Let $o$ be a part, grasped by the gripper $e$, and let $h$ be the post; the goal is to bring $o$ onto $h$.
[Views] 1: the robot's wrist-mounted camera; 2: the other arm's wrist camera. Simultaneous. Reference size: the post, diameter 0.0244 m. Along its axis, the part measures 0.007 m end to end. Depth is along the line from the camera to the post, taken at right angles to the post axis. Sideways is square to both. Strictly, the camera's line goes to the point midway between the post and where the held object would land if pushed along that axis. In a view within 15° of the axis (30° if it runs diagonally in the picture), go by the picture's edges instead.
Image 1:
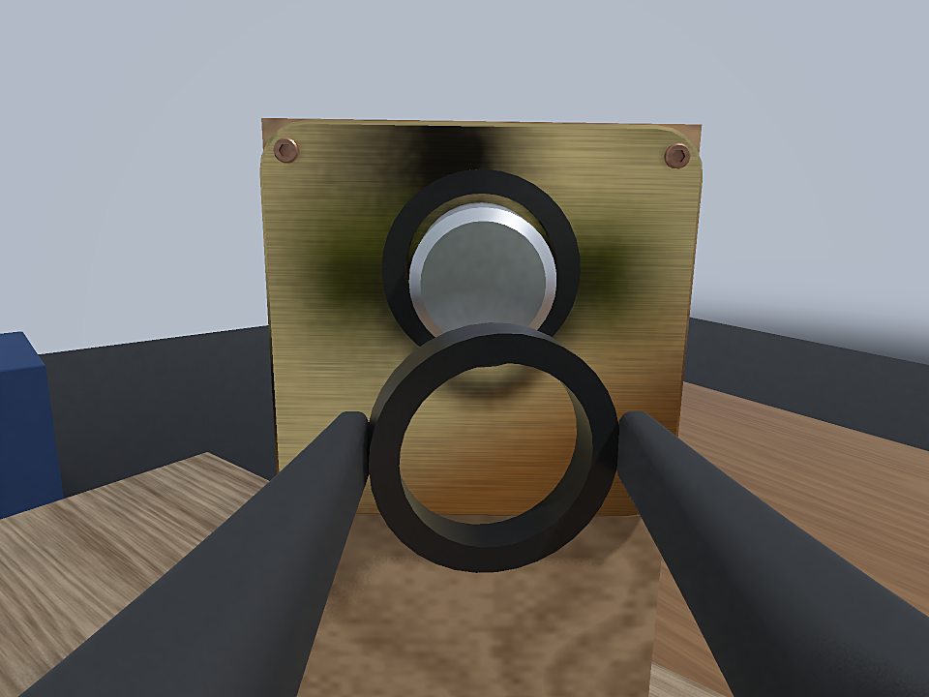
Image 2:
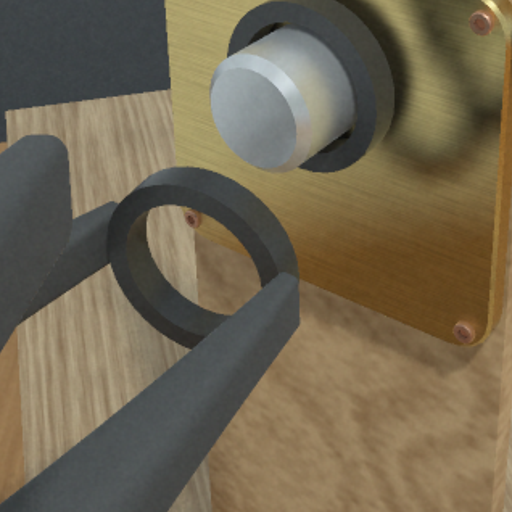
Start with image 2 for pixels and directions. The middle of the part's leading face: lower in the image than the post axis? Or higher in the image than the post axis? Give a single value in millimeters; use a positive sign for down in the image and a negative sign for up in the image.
16
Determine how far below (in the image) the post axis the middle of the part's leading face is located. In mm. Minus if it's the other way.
16
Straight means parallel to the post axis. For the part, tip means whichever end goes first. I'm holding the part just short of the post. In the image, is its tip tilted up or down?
Up
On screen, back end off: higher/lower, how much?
Lower, 7.9°
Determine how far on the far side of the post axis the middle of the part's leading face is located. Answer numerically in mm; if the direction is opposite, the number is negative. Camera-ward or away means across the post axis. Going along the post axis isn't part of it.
14
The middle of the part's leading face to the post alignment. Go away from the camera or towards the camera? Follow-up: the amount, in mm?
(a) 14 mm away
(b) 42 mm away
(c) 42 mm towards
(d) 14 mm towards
d
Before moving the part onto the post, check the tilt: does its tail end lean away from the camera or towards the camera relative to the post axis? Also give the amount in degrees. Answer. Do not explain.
Towards, 7.3°
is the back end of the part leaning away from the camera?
no
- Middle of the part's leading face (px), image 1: (487, 440)
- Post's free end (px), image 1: (483, 284)
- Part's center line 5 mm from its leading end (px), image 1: (495, 453)
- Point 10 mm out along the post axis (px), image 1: (484, 295)
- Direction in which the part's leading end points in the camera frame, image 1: [-0.19, -0.26, 0.95]
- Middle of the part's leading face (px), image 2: (211, 251)
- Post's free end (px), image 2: (252, 118)
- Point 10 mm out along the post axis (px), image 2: (218, 141)
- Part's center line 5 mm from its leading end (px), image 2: (197, 267)
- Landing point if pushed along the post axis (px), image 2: (259, 215)
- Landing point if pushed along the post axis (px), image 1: (485, 408)
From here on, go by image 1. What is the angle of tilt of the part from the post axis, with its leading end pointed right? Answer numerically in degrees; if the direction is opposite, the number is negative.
-10.7
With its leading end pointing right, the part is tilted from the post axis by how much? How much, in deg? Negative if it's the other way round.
-10.7
